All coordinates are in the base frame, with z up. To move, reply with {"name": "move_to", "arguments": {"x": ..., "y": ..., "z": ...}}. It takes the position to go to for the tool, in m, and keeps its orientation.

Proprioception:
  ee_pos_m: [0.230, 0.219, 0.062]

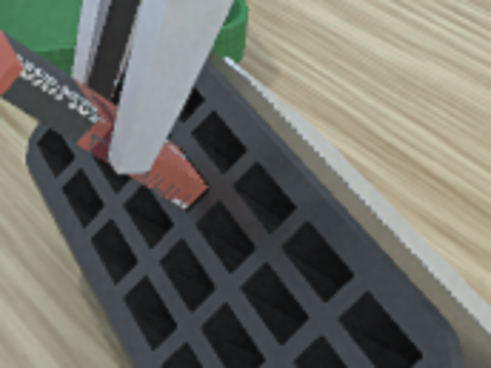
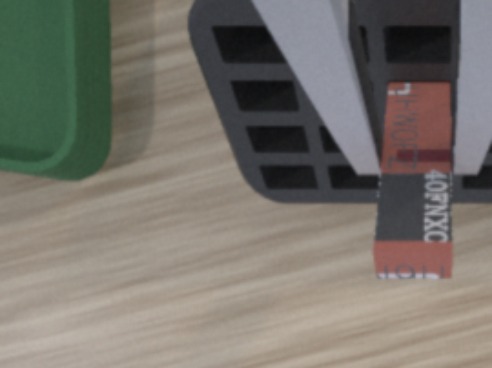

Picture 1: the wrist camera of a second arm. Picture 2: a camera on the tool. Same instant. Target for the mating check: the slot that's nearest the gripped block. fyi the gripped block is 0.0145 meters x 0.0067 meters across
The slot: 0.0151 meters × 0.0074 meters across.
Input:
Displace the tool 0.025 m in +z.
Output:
{"name": "move_to", "arguments": {"x": 0.230, "y": 0.219, "z": 0.087}}
